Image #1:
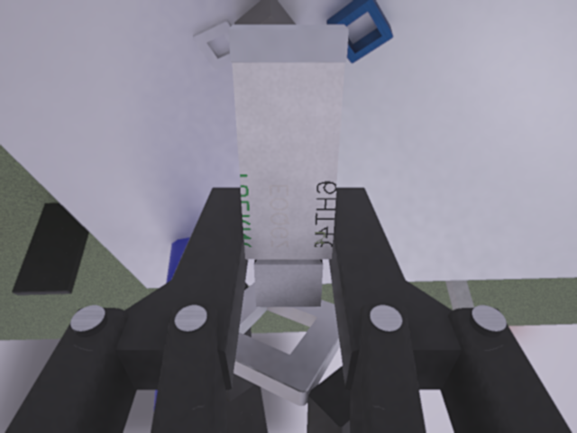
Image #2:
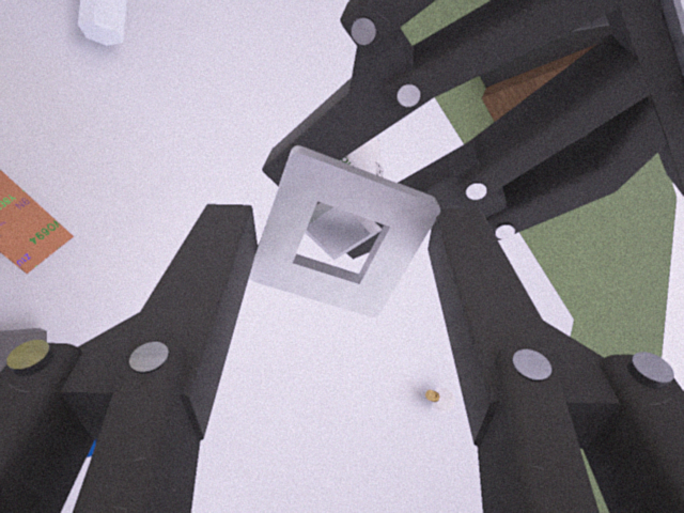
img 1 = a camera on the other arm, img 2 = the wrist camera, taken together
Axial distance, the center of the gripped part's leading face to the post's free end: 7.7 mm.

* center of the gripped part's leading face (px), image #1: (277, 323)
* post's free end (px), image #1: (288, 292)
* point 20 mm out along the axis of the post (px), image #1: (288, 347)
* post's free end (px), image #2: (337, 230)
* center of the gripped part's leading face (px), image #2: (339, 235)
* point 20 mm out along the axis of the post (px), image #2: (335, 288)
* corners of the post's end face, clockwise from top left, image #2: (304, 227), (341, 202), (371, 233), (334, 256)
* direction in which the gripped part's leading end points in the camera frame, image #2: [-0.02, -0.55, 0.83]
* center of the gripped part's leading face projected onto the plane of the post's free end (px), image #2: (340, 215)
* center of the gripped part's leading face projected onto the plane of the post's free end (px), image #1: (277, 300)

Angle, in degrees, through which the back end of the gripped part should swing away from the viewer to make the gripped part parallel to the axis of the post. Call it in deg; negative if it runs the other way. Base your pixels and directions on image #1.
+5

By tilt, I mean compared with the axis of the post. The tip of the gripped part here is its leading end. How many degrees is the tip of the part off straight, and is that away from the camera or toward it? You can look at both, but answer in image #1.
5°, away from the camera

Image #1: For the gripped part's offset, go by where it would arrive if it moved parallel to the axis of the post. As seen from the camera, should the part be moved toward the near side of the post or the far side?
far

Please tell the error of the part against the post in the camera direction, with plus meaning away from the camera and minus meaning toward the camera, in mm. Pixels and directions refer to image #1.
-3.1 mm

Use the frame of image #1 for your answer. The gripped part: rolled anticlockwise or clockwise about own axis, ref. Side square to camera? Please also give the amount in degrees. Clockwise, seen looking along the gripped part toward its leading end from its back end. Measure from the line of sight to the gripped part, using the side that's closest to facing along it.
anticlockwise, 28 degrees

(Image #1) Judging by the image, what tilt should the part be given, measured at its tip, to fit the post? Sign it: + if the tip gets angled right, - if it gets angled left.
-3°

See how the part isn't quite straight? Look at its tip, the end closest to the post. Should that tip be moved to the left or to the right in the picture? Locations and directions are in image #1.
Left

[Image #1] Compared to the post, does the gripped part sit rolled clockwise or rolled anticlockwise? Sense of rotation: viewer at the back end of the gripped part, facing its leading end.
anticlockwise

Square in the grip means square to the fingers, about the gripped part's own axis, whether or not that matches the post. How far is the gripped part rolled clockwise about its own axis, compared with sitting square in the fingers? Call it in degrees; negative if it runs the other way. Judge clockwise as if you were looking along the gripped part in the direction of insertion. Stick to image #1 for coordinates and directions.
+21

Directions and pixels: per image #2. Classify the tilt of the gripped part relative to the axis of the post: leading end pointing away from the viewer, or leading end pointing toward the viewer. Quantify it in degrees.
away, 5 degrees
